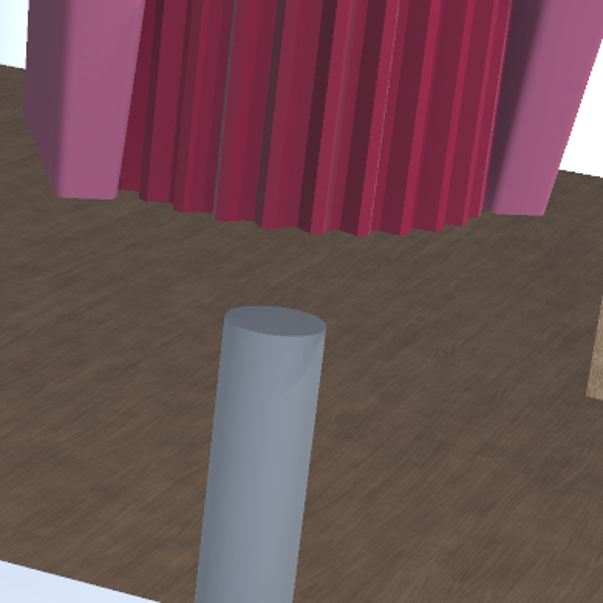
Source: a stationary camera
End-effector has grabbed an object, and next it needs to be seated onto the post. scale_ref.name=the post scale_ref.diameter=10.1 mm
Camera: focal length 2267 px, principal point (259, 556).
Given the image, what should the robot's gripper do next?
It's lined up and straight, so guide it straight on.
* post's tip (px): (275, 320)
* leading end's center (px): (290, 184)
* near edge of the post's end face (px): (274, 335)
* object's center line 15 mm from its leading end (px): (308, 26)
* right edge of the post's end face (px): (326, 326)
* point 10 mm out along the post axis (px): (287, 221)
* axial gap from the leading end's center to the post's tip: 13.6 mm
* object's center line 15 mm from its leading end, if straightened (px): (308, 26)
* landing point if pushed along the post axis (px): (274, 319)
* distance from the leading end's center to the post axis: 0.3 mm
